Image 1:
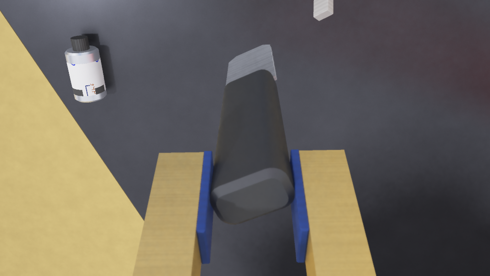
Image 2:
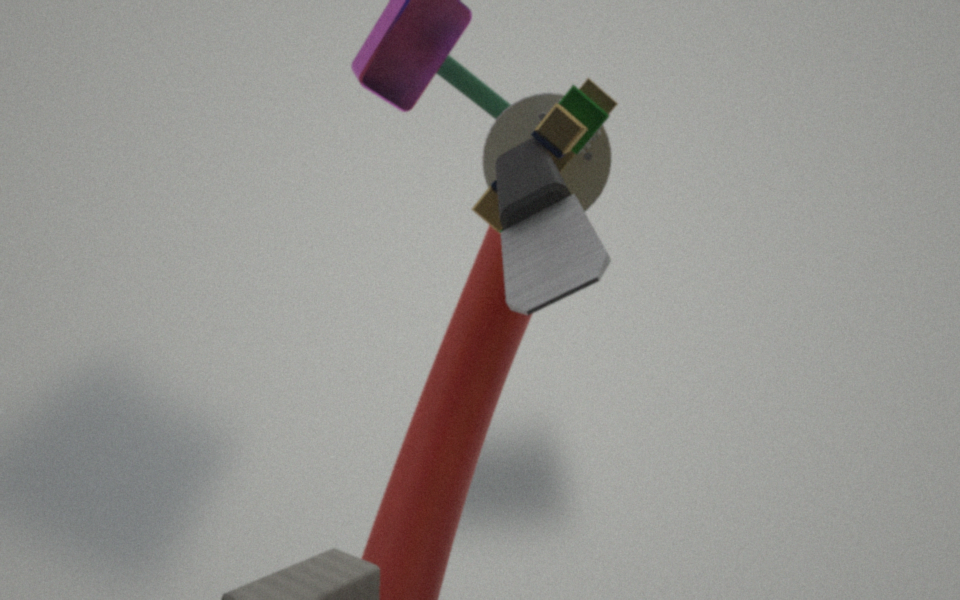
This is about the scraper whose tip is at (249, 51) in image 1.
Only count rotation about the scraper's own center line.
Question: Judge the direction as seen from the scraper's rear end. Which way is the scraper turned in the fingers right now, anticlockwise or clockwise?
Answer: anticlockwise

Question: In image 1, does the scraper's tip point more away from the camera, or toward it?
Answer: away
